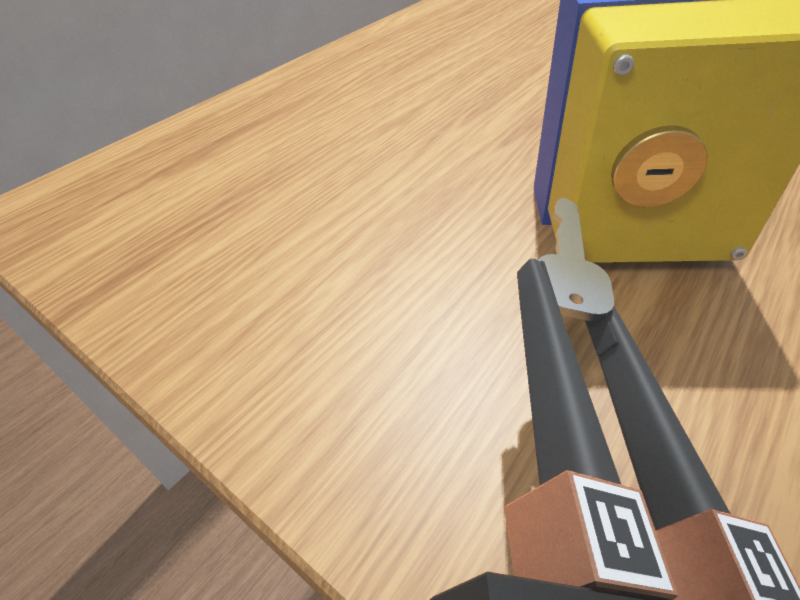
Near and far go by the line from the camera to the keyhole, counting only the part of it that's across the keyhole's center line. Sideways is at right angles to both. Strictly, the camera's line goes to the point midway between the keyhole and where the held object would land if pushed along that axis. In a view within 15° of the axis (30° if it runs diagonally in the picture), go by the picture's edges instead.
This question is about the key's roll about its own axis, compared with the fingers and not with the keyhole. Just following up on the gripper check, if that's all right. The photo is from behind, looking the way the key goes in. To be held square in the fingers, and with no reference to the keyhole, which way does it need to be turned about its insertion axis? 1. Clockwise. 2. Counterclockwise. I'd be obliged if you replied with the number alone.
1
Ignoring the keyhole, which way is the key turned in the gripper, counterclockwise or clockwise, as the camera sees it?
It's turned counterclockwise in the gripper.
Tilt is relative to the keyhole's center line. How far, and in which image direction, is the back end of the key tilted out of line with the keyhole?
5.6° to the left
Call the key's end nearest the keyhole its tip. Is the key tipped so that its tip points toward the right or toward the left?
Its tip points toward the right.
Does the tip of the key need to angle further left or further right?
Further left
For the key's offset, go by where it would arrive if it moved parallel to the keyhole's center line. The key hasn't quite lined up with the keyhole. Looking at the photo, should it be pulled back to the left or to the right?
It should be pulled back to the right.
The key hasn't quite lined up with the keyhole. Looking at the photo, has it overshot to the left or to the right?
It has overshot to the left.
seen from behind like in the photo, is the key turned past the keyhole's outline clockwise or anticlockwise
clockwise
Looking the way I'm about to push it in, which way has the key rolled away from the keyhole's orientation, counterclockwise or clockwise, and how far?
Clockwise, 11.1°.
